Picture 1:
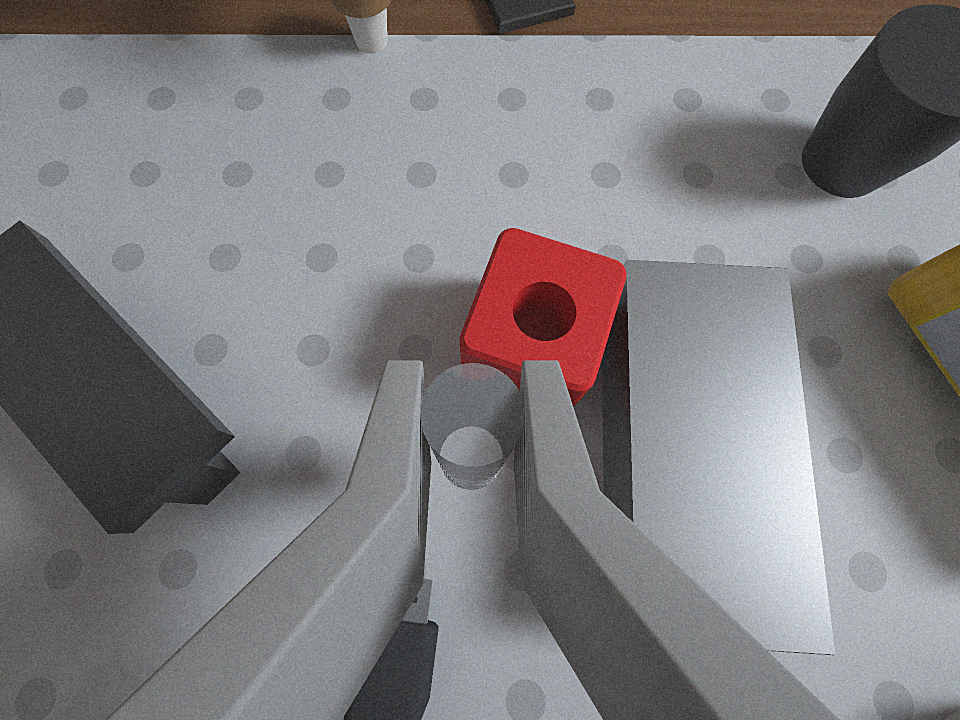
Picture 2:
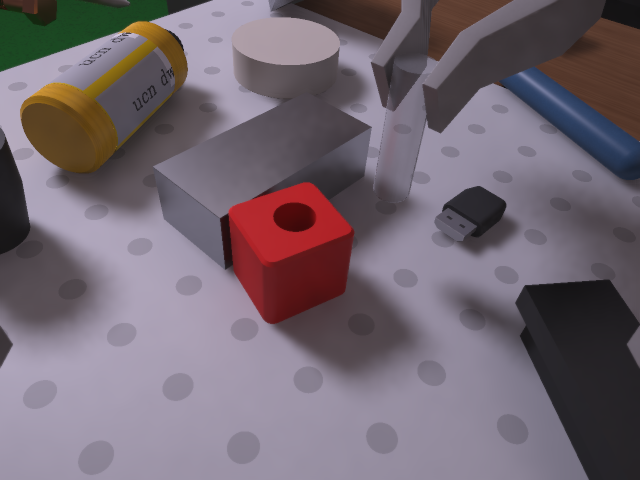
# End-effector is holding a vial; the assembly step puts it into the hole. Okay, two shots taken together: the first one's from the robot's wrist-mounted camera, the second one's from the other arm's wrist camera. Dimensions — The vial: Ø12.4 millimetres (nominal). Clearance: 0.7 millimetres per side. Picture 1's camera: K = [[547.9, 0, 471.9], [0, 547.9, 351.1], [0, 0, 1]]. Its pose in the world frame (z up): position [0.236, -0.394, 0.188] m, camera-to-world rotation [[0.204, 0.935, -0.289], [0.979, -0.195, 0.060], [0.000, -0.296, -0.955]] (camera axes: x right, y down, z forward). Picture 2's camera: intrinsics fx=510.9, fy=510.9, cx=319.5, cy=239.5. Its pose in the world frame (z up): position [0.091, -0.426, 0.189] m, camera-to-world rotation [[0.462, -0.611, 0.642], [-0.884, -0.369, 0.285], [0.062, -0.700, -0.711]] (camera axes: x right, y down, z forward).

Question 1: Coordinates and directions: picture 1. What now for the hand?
Move the vial 0.0159 m right and 0.0316 m up in the image. Then push it straight in.
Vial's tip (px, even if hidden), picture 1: [471, 458]
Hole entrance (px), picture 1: [544, 310]
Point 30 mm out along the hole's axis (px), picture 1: [567, 243]
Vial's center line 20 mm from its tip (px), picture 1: [471, 444]
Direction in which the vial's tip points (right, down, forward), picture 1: [-0.01, 0.30, 0.95]
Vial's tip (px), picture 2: [390, 192]
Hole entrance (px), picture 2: [294, 216]
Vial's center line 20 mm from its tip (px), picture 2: [400, 143]
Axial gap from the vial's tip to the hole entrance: 0.0002 m
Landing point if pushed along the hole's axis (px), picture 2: [390, 192]
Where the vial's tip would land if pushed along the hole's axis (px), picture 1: [471, 458]
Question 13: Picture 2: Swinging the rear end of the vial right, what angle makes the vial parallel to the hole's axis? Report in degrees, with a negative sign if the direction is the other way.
0.4
